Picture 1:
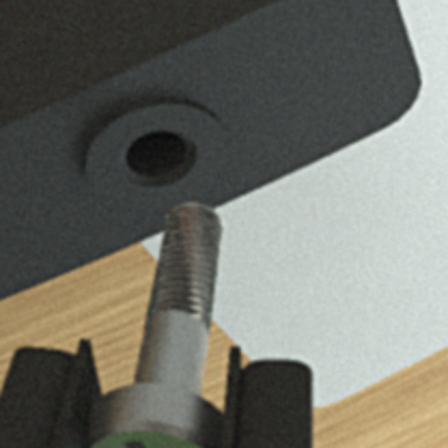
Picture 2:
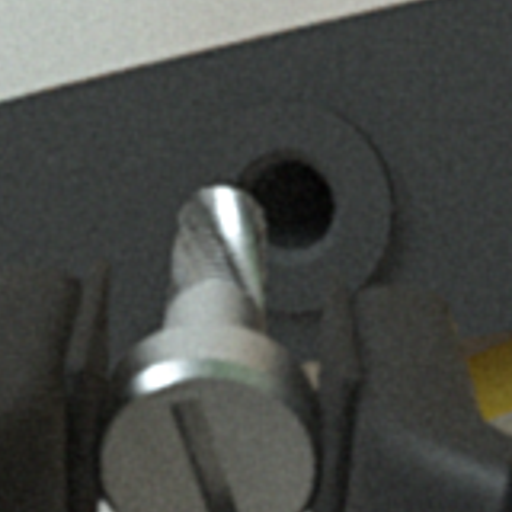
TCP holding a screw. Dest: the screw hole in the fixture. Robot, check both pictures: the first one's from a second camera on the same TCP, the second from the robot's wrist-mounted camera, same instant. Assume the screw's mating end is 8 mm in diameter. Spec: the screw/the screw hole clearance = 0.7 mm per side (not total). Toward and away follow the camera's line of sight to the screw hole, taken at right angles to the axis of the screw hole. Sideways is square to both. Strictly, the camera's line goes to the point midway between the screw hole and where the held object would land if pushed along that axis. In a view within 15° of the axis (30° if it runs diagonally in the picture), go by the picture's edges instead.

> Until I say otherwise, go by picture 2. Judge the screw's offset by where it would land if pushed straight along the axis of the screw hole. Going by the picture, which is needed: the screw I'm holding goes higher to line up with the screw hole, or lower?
lower

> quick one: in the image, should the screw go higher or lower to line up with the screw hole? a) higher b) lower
b

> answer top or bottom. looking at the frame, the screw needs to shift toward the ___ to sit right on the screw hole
bottom

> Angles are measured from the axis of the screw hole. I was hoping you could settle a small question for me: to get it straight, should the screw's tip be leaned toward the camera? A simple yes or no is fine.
Yes

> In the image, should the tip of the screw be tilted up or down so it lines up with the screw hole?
down

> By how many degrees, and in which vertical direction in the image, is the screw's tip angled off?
19° up

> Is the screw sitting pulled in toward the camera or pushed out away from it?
Pushed out away from the camera, 1.8 mm.

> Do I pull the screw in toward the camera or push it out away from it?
Pull it in toward the camera, 1.8 mm.
